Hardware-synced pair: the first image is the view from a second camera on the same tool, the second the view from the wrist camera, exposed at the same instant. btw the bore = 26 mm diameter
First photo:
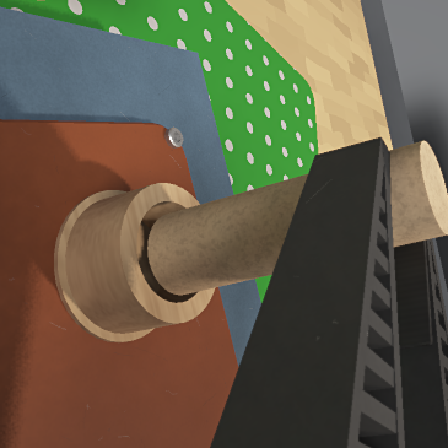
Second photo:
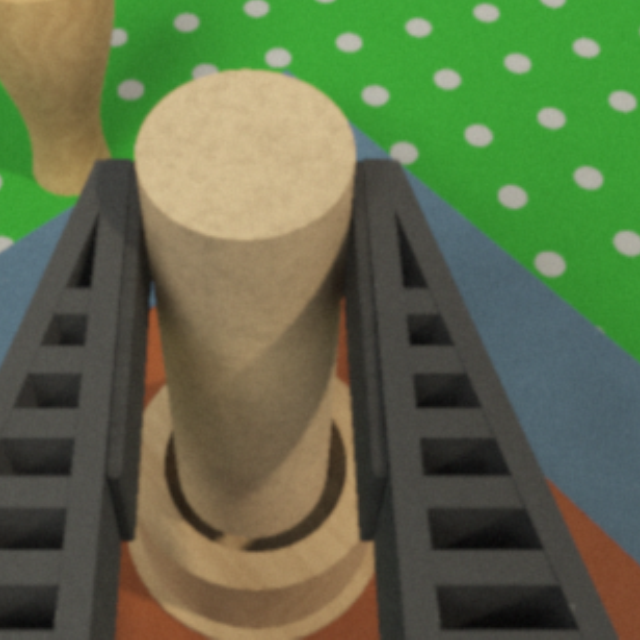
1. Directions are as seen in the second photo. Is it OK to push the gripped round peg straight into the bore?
Yes. It's lined up and straight, so guide it straight in.
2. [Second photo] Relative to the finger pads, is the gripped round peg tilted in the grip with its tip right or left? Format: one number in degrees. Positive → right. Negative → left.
1
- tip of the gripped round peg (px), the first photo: (178, 253)
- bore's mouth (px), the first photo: (175, 250)
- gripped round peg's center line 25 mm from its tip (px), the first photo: (263, 231)
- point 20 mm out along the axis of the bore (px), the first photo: (241, 234)
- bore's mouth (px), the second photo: (255, 460)
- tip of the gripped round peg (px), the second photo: (252, 464)
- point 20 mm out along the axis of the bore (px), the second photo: (255, 393)
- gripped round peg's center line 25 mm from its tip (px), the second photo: (250, 376)
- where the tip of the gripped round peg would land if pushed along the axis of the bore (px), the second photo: (252, 469)
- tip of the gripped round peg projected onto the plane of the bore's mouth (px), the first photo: (173, 254)
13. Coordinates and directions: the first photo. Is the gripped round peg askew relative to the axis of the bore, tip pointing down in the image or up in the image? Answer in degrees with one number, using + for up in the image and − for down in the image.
-1
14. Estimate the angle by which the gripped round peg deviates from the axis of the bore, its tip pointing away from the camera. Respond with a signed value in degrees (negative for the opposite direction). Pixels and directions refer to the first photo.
0
